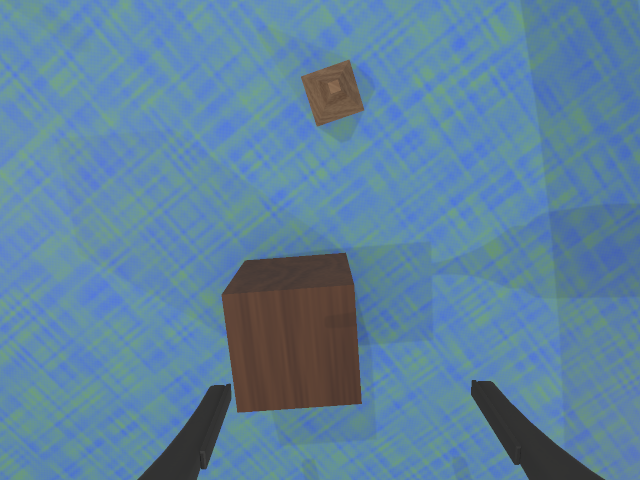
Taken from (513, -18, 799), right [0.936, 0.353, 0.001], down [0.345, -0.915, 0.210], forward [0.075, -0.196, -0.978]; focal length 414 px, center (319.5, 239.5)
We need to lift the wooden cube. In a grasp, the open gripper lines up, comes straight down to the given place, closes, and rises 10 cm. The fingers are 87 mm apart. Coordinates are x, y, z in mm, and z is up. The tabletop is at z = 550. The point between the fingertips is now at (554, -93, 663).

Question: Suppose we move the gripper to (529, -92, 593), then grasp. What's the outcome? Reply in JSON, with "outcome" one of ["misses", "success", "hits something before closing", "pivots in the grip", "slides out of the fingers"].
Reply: {"outcome": "success"}

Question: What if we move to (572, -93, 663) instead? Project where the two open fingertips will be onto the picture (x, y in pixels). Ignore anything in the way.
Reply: (278, 406) and (515, 402)

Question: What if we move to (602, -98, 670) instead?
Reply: (349, 457) and (592, 454)
